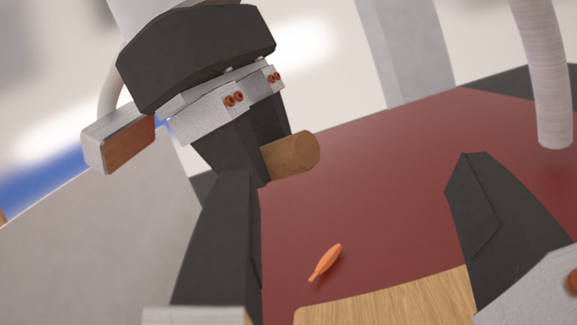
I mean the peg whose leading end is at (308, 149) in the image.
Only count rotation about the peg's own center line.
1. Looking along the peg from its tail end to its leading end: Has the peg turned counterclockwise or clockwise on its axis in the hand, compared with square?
Counterclockwise
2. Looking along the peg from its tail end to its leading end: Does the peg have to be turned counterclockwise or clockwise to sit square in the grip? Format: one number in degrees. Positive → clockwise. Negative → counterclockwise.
4.9
